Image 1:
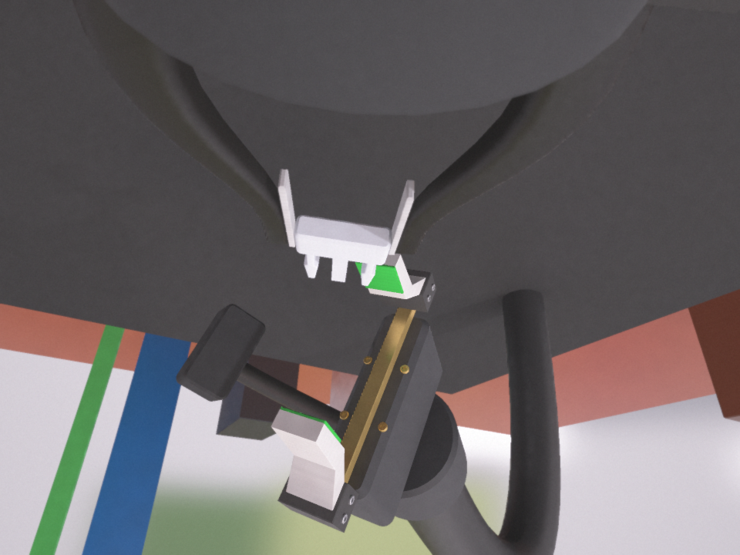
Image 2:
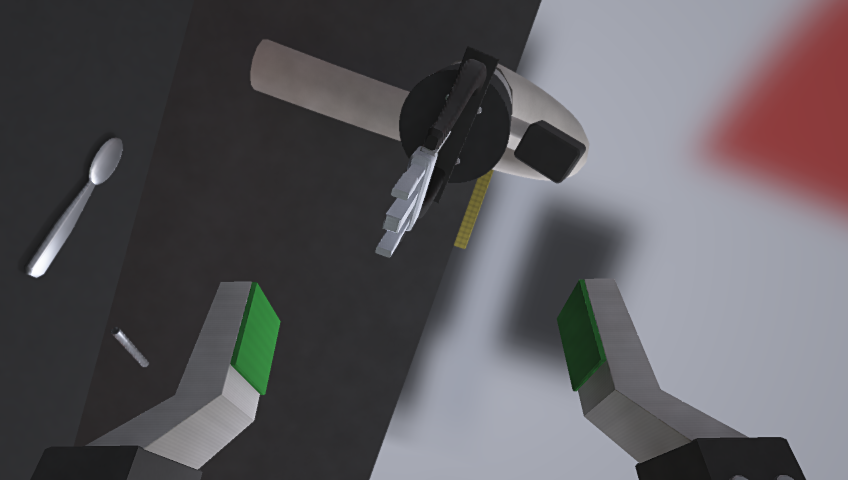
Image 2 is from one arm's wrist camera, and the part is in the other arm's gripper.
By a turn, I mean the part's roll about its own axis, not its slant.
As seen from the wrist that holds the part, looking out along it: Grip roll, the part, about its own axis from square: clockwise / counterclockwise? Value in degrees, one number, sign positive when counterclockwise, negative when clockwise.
-4
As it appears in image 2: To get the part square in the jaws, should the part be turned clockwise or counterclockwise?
clockwise
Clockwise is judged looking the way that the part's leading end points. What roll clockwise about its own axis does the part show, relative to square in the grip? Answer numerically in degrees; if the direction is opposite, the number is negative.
4
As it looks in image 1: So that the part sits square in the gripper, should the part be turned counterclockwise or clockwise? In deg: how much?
counterclockwise, 4°
